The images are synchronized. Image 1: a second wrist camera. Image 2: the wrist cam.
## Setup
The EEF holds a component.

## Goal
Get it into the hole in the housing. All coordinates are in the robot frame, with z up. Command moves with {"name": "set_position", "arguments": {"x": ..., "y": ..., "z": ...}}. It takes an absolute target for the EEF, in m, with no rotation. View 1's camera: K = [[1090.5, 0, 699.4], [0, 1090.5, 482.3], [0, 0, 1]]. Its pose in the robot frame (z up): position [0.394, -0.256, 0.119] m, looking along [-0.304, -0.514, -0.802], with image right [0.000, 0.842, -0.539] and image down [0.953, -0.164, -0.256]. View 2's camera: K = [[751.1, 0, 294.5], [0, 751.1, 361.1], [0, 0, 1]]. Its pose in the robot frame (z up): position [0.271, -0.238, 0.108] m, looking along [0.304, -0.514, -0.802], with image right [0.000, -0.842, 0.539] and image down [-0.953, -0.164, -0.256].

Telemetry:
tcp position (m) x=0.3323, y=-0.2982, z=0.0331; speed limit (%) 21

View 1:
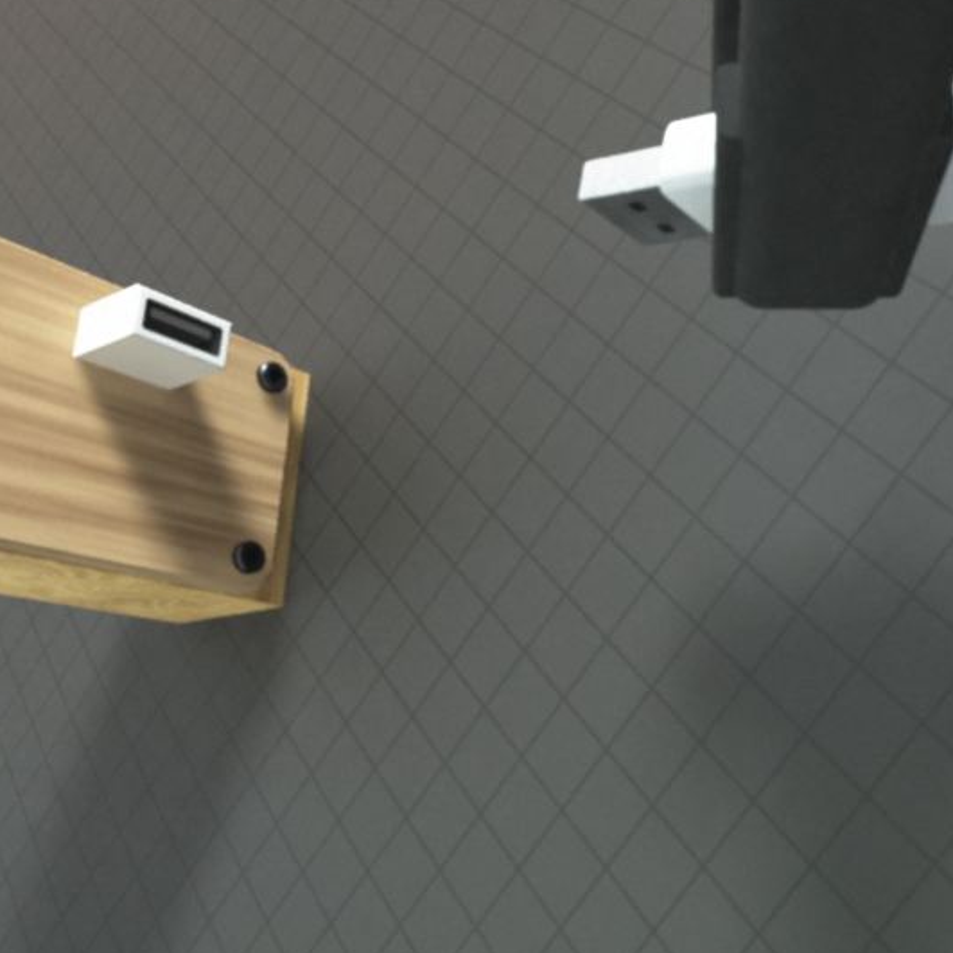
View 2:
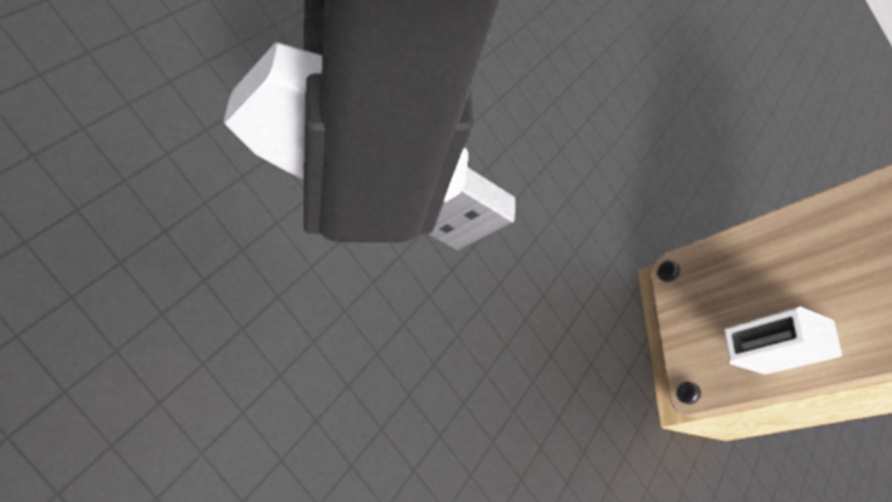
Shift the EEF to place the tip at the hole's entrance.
{"name": "set_position", "arguments": {"x": 0.3280, "y": -0.3760, "z": 0.0354}}

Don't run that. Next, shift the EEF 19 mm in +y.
{"name": "set_position", "arguments": {"x": 0.3323, "y": -0.2792, "z": 0.0331}}
